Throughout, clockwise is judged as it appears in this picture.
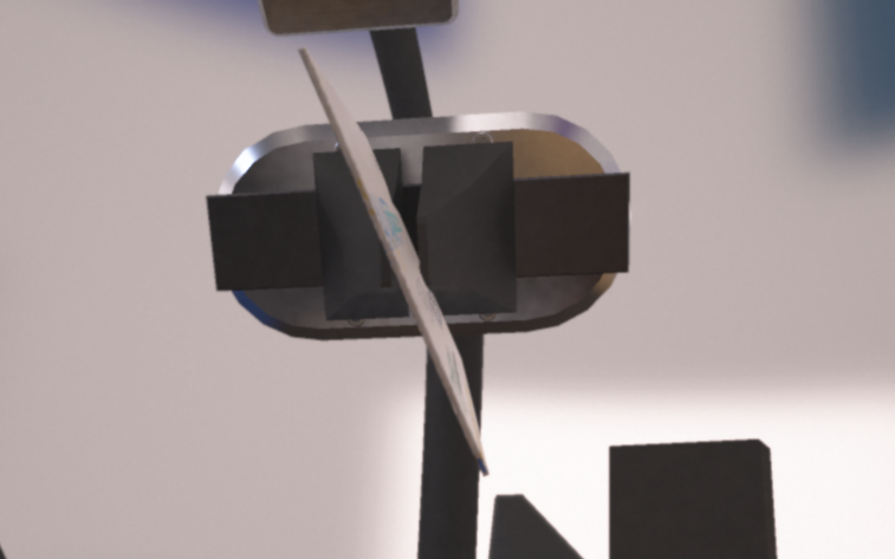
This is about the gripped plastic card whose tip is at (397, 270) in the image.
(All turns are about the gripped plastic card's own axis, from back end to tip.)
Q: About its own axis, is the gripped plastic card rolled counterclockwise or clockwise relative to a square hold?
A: counterclockwise
